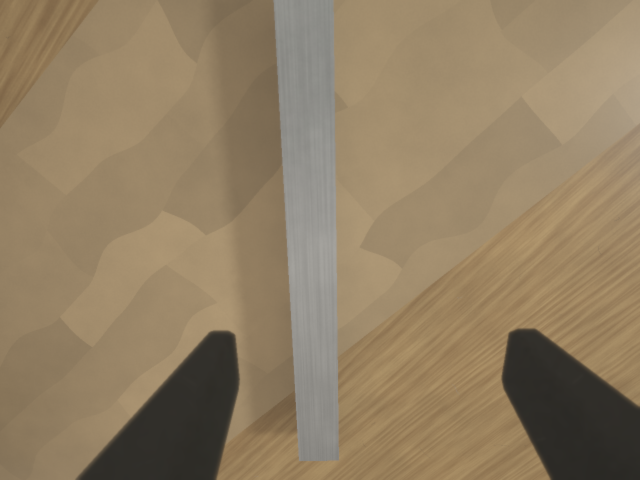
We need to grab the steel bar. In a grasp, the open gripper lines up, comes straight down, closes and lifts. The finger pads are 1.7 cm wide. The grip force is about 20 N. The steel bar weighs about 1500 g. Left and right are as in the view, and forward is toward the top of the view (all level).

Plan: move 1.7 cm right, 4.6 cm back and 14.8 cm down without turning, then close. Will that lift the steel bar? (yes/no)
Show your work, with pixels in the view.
Open fingertips: [317, 266] and [426, 265]
Their height above the table: 1.5 cm
Way in: a finger hits the steel bar at [317, 286].
Answer: no

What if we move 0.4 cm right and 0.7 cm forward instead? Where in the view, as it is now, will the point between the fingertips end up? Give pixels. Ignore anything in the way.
[389, 330]
